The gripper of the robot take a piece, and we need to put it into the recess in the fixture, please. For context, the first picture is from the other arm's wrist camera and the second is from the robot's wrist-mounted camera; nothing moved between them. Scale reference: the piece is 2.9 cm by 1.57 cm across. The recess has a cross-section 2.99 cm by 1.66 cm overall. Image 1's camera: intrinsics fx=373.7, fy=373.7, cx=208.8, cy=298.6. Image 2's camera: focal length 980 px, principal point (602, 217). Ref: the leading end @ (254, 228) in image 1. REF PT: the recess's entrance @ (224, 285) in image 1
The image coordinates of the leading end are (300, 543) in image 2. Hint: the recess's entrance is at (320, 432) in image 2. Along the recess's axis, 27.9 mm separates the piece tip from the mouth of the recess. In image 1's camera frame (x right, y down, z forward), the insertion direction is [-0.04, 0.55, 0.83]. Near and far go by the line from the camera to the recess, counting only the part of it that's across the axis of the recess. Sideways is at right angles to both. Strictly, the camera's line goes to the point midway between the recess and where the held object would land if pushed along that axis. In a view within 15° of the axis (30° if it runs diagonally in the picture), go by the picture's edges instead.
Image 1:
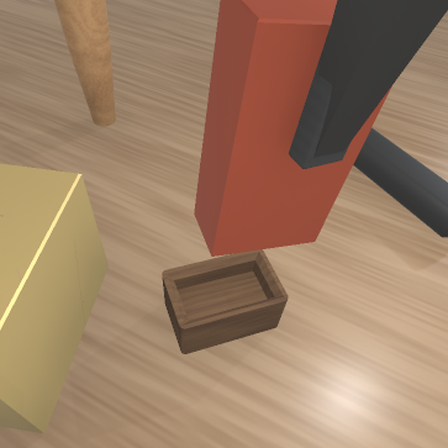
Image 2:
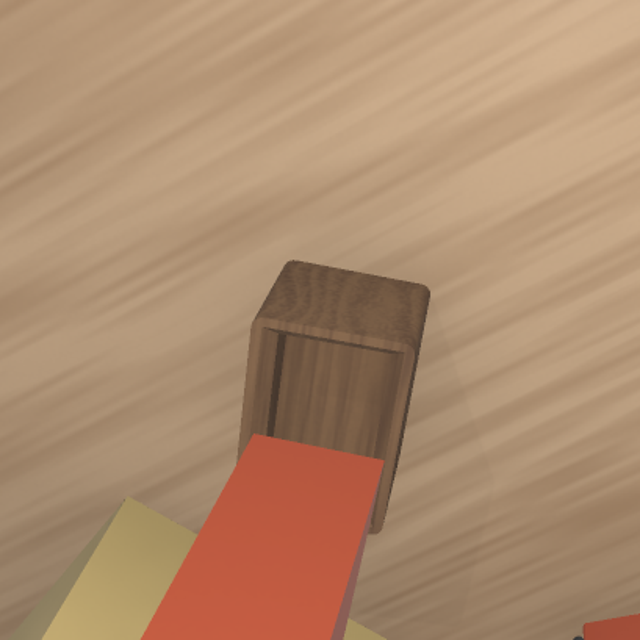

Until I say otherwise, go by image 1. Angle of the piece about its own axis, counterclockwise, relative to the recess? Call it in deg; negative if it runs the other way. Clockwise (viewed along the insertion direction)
-2

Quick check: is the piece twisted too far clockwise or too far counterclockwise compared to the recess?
clockwise

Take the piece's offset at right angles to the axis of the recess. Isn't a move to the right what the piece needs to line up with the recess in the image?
No

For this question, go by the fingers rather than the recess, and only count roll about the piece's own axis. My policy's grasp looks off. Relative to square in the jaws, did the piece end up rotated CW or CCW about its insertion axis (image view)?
CW

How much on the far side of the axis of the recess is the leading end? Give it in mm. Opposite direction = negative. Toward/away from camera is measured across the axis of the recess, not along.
0

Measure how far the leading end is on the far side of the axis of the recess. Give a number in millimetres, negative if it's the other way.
0

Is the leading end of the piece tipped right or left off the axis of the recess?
left

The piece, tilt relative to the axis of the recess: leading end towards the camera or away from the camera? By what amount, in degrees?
3° towards

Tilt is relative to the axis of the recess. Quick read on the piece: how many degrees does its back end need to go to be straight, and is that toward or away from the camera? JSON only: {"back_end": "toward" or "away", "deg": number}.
{"back_end": "toward", "deg": 3}
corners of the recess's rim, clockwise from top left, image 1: (173, 276), (256, 256), (275, 293), (188, 317)
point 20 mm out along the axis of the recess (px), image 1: (229, 244)
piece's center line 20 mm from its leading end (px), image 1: (273, 162)
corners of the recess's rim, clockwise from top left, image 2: (274, 340), (389, 361), (361, 516), (256, 499)
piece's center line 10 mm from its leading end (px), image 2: (278, 599)
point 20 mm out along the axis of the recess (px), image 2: (286, 525)
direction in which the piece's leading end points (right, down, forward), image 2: [-0.04, -0.33, 0.94]
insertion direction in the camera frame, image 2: [-0.03, -0.42, 0.91]
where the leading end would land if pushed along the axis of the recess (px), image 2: (346, 409)
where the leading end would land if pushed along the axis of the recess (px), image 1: (242, 289)

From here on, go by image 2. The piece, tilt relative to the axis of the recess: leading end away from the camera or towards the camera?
away

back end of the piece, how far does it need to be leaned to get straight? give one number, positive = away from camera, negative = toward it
+5°
